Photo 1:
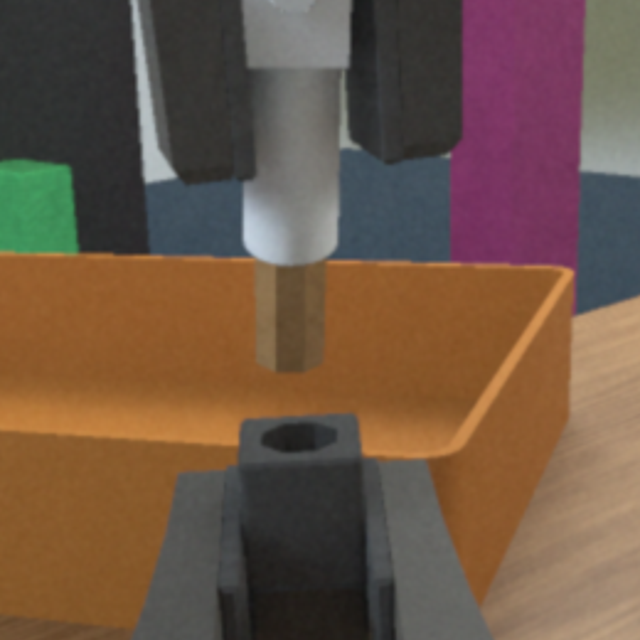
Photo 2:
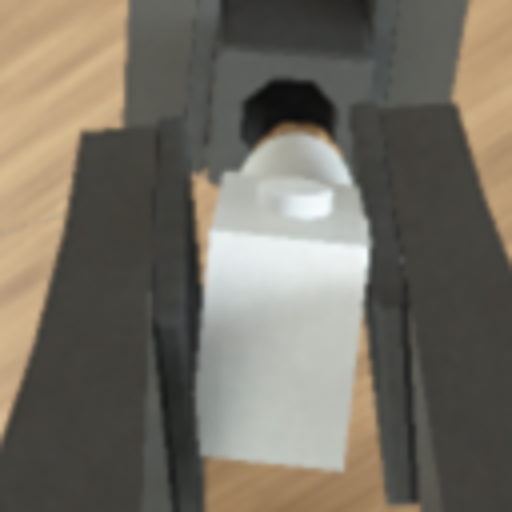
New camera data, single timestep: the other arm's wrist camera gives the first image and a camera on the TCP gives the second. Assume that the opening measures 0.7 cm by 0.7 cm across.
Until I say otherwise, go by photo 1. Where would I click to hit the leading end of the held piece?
(289, 357)
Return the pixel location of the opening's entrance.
(299, 437)
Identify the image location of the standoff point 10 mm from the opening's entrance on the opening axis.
(293, 334)
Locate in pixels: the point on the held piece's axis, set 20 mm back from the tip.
(291, 143)
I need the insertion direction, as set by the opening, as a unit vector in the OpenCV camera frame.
[0.07, 0.90, 0.44]
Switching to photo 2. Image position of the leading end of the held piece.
(297, 166)
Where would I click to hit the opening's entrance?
(288, 123)
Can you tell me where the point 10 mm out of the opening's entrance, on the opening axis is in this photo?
(291, 178)
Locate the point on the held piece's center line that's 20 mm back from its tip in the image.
(289, 244)
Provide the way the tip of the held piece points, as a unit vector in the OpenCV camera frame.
[0.05, -0.27, 0.96]
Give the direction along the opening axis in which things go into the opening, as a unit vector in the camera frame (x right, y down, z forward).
[0.00, -0.42, 0.91]
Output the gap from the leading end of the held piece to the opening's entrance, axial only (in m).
0.0079
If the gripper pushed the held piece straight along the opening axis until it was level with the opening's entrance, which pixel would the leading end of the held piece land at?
(295, 124)
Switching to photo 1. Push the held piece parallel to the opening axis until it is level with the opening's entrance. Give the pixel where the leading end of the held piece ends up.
(294, 437)
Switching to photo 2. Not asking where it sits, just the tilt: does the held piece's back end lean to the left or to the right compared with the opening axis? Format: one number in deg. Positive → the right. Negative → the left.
-2
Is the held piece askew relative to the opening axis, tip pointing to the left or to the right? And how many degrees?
2 degrees right
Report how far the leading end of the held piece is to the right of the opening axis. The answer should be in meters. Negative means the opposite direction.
0.0004
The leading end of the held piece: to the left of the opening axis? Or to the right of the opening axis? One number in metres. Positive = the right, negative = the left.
0.0004
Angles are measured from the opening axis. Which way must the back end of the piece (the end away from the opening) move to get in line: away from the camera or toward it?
Away from the camera
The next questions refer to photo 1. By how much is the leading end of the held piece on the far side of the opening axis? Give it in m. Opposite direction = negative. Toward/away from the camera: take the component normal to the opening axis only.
0.0000
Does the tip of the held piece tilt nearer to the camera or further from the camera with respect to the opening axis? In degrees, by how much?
9 degrees further
